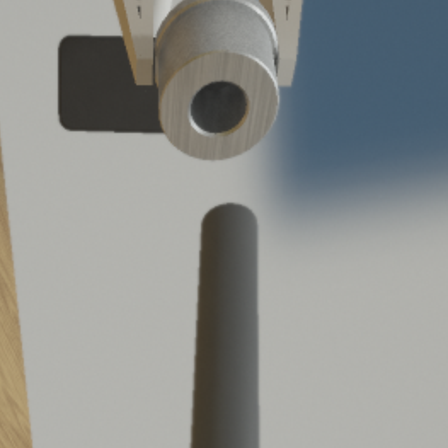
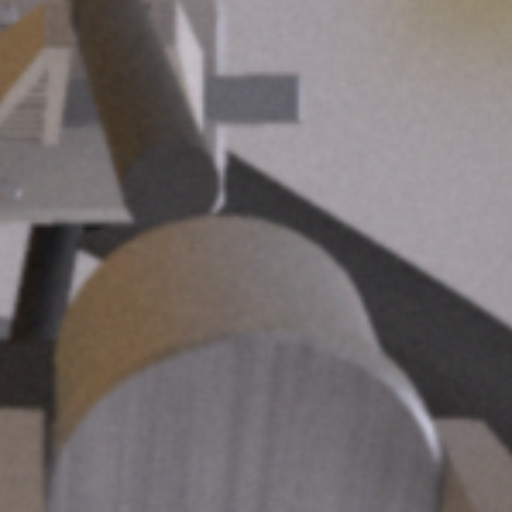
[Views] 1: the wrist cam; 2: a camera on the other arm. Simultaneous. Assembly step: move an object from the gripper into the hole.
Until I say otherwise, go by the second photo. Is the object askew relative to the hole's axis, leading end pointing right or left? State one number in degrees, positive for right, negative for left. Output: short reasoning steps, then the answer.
Leading end at (171, 189)
50 mm back along its center line: (121, 51)
If it were straight, that would be at (145, 51)
The difference has a component of 23.4 px left
At about 6.95 px/mm, that's 23.4 / 6.95 = 3.4 mm
Its tail end leans asin(3.4 / 50) = 4° that way, so its leading end points right
=> +4

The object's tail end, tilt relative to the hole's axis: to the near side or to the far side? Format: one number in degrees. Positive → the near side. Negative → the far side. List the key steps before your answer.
Leading end at (171, 189)
50 mm back along its center line: (121, 51)
If it were straight, that would be at (145, 51)
The difference has a component of 5.6 px to the near side
At about 6.7 px/mm, that's 5.6 / 6.7 = 0.8 mm
Its tail end leans asin(0.8 / 50) = 1° that way, so its leading end points to the far side
=> +1

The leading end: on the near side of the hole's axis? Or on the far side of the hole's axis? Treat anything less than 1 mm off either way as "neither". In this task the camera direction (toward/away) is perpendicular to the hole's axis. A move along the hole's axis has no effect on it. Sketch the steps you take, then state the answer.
Leading end at (171, 189), hole at (210, 357)
Gap along the axis ≈ 42.9 mm
Pushed straight in, it lands at (207, 374)
Its miss has a component of 16.5 px to the far side
Scale that way ≈ 9.28 px/mm
Offset = 16.5 / 9.28 = 1.8 mm
=> far side
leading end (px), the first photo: (229, 226)
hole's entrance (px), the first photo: (218, 109)
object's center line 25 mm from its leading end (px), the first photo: (227, 315)
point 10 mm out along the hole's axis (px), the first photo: (220, 135)
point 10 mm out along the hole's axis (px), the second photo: (200, 306)
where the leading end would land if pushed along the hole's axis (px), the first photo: (218, 102)
